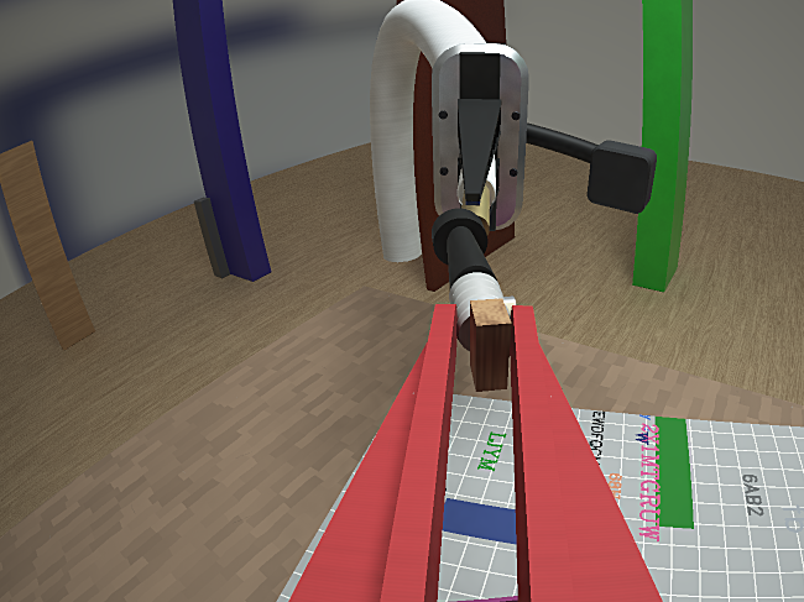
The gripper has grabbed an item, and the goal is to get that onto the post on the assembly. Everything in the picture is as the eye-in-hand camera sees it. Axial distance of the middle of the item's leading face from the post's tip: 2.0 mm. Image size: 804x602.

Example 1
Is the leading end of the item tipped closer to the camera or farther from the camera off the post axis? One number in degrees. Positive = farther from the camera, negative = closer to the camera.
1.6
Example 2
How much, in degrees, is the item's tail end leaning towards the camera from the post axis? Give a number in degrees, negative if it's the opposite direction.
1.6
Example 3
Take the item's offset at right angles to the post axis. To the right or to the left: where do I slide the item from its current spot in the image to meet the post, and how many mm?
To the right, 5.4 mm
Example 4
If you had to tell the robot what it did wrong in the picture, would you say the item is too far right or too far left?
I'd say it's too far left.
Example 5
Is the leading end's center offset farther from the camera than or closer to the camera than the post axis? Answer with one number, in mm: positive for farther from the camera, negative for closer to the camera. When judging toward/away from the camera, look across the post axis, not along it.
0.8
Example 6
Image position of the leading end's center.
(457, 232)
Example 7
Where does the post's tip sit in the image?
(473, 229)
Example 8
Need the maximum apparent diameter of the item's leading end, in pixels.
52 px
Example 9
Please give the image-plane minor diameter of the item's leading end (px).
47 px
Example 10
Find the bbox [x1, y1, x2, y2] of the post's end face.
[458, 215, 489, 243]
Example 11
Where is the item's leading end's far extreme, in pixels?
(455, 255)
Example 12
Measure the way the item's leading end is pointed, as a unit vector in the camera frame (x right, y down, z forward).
[-0.15, -0.58, 0.80]
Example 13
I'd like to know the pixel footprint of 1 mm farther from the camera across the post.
2.6
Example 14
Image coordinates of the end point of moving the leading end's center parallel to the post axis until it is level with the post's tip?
(457, 229)
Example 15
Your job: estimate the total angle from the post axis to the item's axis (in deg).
9.9 degrees
